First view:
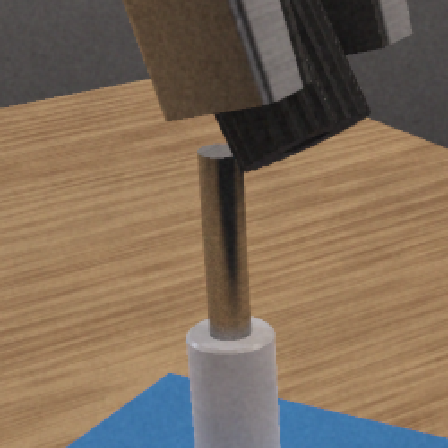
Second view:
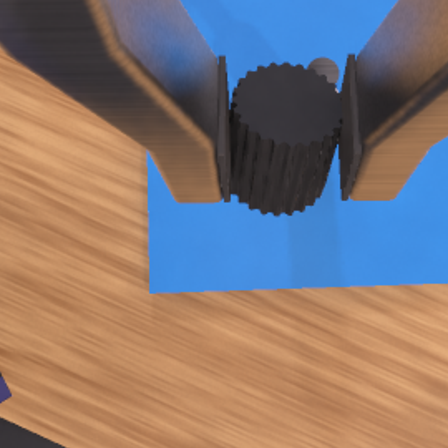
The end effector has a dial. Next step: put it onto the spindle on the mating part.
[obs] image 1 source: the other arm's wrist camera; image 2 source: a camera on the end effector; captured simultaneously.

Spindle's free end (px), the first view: [219, 150]
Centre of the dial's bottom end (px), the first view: [305, 142]
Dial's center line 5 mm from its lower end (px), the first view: [291, 111]
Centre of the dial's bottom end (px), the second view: [274, 174]
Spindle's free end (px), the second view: [322, 73]
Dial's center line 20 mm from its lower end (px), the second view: [288, 106]
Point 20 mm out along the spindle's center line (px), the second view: [331, 48]
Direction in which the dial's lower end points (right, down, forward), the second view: [-0.11, 0.61, 0.79]
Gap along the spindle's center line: 8 mm
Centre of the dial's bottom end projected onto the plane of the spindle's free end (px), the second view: [273, 178]
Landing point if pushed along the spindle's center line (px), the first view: [307, 193]
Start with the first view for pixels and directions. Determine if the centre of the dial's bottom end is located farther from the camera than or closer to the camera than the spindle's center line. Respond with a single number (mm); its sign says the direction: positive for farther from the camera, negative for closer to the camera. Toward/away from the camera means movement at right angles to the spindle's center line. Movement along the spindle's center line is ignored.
-21
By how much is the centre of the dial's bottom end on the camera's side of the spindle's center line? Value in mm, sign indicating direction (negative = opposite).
21
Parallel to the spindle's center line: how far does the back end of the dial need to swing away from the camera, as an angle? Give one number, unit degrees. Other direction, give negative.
-24
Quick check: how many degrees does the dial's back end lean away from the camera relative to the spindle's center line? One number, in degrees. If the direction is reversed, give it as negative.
24
